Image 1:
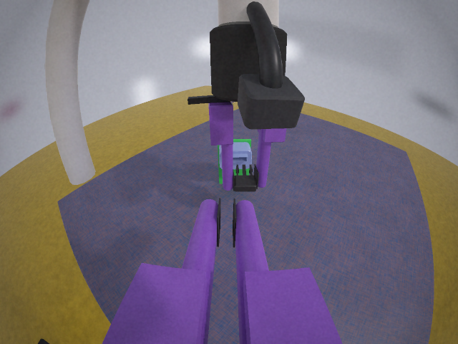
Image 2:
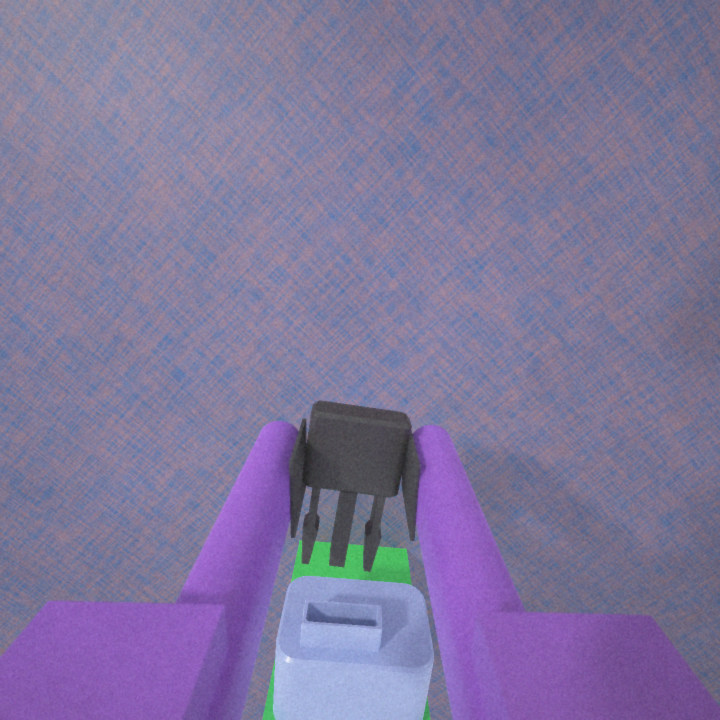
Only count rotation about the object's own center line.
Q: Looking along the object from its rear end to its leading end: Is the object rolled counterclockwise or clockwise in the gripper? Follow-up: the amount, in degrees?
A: 1° counterclockwise

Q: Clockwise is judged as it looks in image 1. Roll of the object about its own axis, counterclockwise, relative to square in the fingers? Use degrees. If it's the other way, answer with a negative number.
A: +1

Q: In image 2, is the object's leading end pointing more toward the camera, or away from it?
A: away

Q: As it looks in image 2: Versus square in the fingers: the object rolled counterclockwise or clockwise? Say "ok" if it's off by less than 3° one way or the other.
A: ok
